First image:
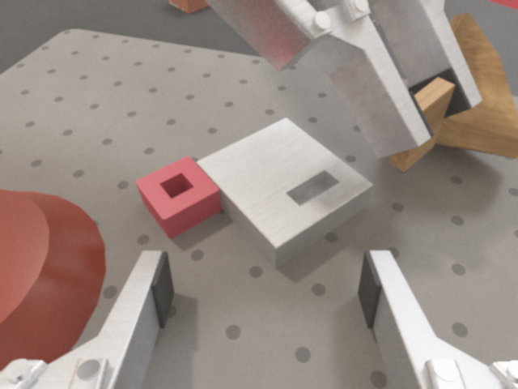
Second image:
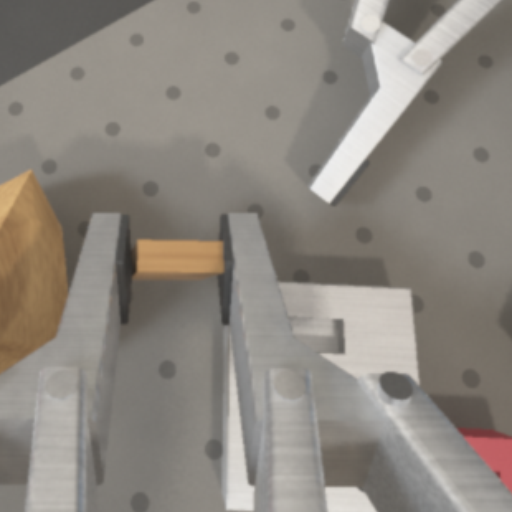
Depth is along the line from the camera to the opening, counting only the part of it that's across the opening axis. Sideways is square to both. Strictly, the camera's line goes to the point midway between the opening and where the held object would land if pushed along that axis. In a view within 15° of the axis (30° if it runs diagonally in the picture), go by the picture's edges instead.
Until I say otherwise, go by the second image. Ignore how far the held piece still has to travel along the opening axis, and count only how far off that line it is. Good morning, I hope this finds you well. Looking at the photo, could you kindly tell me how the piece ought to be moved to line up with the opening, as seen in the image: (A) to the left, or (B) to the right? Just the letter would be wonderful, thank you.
B

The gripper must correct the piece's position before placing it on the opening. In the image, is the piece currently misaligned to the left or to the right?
To the left

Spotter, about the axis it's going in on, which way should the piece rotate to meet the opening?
Clockwise

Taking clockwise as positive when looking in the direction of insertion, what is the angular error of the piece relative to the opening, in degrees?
-2.6°

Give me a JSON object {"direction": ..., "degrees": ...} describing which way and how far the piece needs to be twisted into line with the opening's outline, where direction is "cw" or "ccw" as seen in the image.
{"direction": "cw", "degrees": 2.6}

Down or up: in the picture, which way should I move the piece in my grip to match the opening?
down

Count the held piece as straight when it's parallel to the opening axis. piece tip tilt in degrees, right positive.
-8.1

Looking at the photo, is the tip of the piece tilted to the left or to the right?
To the left.

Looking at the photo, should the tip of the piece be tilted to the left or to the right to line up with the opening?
To the right.
